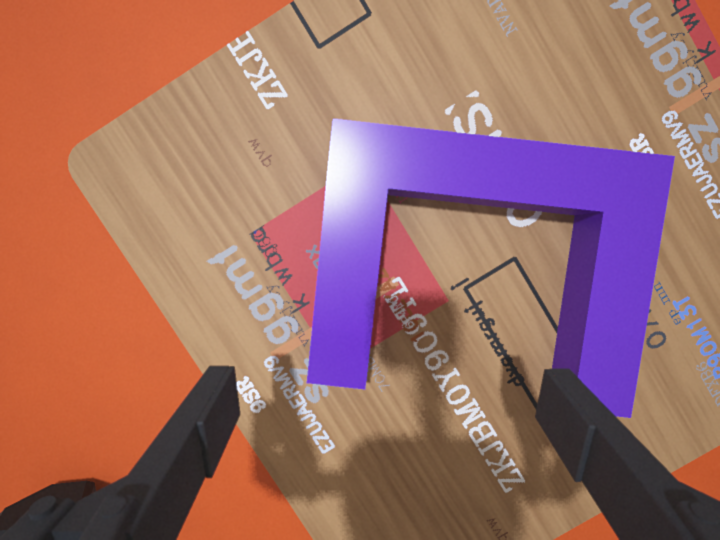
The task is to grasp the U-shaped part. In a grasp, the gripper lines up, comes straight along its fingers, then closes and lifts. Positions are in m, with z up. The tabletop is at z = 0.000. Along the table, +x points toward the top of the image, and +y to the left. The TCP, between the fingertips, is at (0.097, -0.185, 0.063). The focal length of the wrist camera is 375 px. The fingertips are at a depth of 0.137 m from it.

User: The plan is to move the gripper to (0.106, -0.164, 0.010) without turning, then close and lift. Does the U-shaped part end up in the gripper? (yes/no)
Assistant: yes

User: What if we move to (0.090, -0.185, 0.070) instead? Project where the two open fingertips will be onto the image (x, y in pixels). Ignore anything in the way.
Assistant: (232, 418) and (546, 421)

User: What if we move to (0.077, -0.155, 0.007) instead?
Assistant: (218, 384) and (430, 386)
